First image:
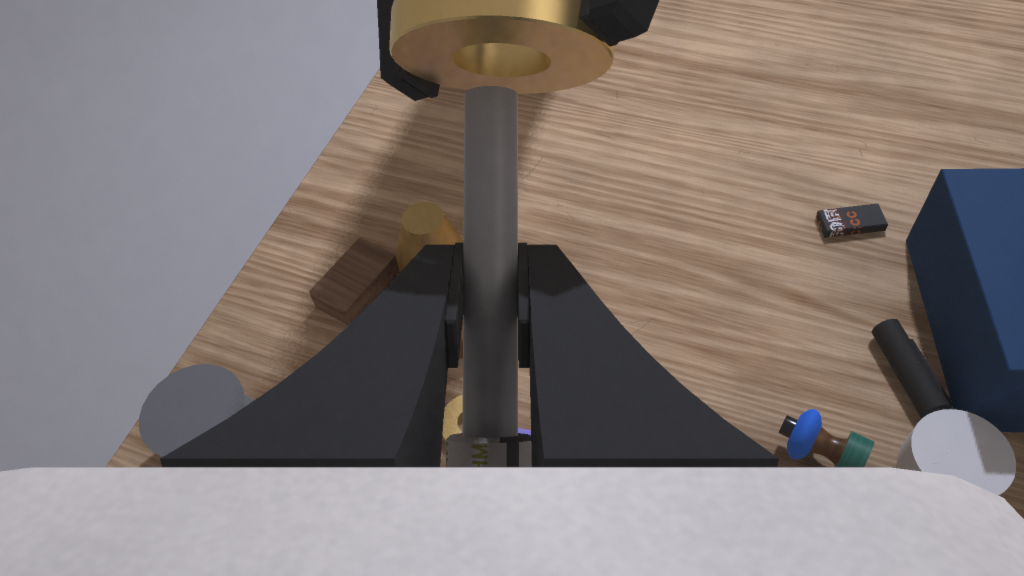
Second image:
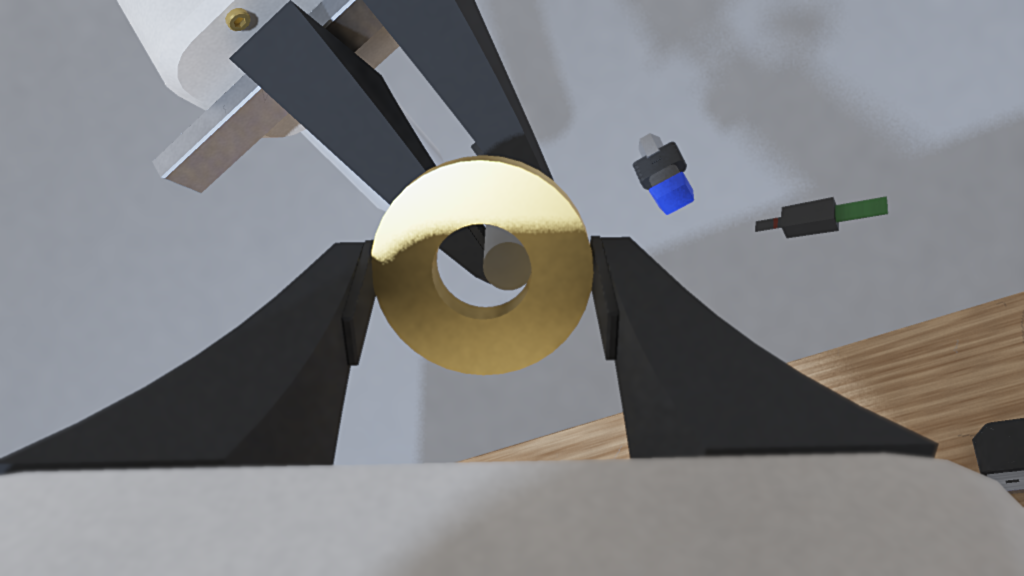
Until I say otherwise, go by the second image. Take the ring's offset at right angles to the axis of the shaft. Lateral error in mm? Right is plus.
-3.7 mm

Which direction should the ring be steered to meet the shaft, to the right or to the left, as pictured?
It should be steered to the right.

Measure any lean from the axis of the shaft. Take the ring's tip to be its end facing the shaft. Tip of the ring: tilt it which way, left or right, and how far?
3° to the left

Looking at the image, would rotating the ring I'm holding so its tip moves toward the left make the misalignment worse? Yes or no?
No

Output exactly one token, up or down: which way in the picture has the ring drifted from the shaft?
up

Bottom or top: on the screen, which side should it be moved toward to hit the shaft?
bottom

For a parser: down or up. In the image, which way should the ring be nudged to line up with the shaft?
down
